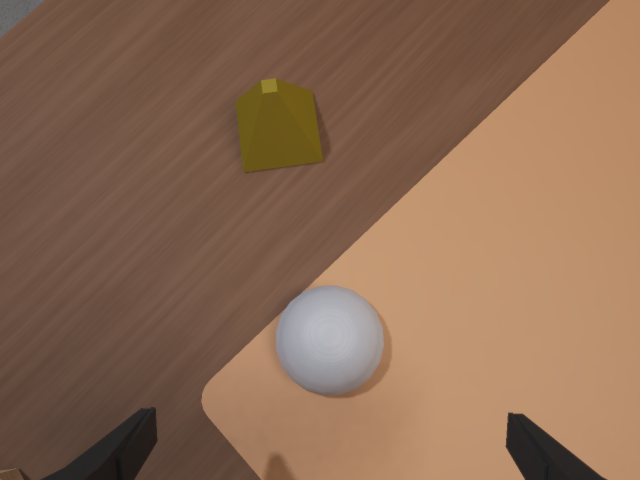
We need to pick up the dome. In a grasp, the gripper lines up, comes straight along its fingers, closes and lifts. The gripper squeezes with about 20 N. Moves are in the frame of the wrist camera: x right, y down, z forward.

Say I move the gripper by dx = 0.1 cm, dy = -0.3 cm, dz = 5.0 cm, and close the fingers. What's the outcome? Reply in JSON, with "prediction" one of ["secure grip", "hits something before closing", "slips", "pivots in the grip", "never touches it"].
{"prediction": "slips"}

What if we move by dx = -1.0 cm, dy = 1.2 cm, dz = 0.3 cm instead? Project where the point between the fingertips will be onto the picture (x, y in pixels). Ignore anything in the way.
(295, 465)

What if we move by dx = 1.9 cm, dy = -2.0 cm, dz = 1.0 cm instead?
(390, 348)

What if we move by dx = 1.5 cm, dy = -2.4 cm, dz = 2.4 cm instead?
(374, 329)

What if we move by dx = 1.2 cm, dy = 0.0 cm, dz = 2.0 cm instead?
(364, 405)
